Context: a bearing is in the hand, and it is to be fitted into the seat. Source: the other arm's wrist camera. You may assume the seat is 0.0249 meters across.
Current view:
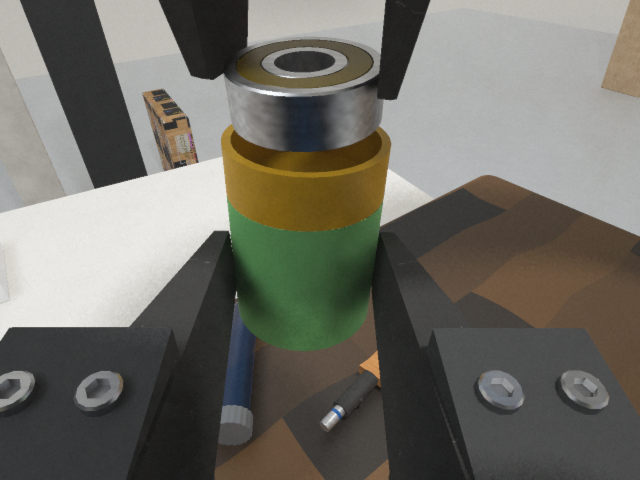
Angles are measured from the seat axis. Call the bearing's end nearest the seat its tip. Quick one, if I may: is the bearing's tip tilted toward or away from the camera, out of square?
Away
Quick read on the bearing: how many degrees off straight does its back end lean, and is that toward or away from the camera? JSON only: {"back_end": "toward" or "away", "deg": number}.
{"back_end": "toward", "deg": 4.8}
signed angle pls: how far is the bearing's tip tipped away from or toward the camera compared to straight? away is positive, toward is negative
+4.8°
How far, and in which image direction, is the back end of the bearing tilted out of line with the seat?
3.2° to the left
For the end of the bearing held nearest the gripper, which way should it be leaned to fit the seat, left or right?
right
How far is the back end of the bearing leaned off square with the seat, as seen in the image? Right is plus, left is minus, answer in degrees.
-3.2°
